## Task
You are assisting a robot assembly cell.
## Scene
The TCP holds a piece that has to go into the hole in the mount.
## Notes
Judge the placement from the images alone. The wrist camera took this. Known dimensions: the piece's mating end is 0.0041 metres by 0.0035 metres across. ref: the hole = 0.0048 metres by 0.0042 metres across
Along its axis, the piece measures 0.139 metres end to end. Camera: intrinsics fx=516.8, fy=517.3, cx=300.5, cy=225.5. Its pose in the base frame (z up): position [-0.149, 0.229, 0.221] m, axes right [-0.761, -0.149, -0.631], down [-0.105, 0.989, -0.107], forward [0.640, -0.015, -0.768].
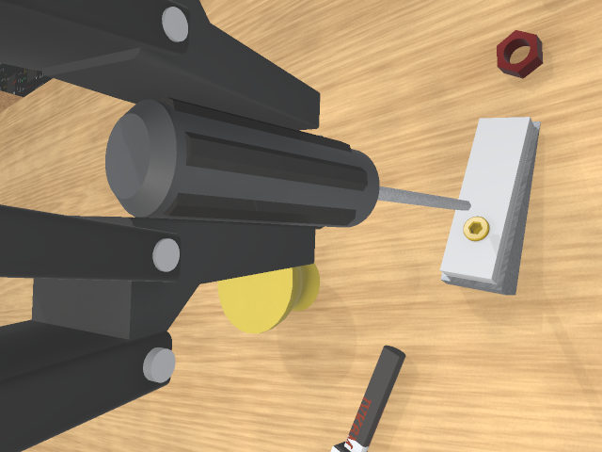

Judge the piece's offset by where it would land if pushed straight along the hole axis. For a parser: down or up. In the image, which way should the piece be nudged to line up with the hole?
down
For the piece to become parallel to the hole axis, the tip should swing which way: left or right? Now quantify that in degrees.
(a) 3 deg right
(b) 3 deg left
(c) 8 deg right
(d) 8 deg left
d
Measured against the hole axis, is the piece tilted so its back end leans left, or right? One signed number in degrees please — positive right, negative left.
-8
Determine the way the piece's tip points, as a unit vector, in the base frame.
[-0.03, -0.08, -1.00]
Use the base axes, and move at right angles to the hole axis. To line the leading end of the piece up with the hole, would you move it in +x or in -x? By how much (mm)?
+x, 0.2 mm
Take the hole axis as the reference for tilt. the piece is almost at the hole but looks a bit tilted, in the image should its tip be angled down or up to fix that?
its tip should be angled down.
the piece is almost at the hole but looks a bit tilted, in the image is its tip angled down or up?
its tip is angled up.
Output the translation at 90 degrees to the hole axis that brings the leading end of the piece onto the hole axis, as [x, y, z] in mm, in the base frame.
[0.2, 3.6, 0.9]
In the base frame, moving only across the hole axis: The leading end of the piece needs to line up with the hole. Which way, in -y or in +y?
+y
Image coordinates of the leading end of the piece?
[466, 205]
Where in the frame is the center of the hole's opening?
[475, 227]
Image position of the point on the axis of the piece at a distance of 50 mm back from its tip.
[396, 195]
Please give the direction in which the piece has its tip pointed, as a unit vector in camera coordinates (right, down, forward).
[0.66, 0.03, 0.75]
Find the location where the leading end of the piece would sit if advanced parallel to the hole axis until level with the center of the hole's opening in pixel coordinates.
[478, 219]
